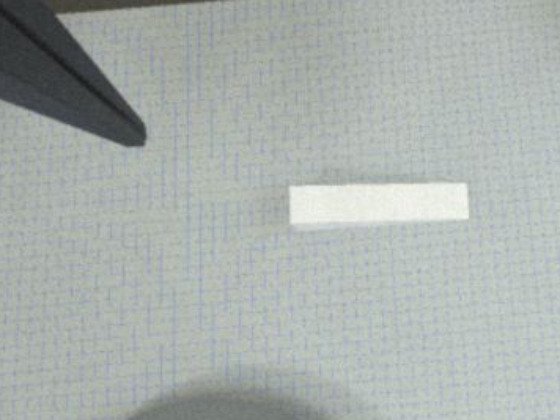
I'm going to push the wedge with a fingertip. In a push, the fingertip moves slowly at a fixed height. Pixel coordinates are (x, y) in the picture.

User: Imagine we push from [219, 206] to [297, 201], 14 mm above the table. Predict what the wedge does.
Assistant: It slides along with almost no turn.
